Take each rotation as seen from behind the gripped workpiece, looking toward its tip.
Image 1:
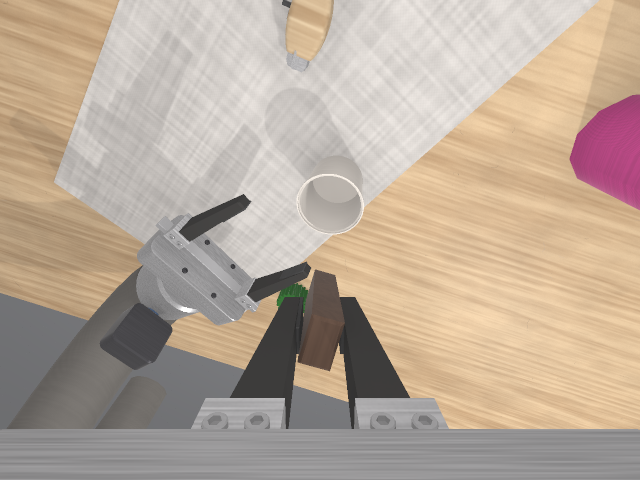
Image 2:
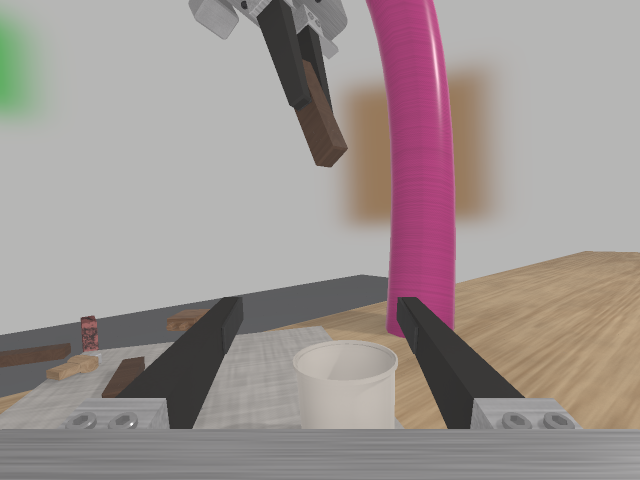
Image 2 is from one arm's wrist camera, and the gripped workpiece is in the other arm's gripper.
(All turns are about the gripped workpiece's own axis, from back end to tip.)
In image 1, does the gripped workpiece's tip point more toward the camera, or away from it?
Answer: away
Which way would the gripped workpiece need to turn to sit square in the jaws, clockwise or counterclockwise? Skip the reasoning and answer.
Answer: counterclockwise
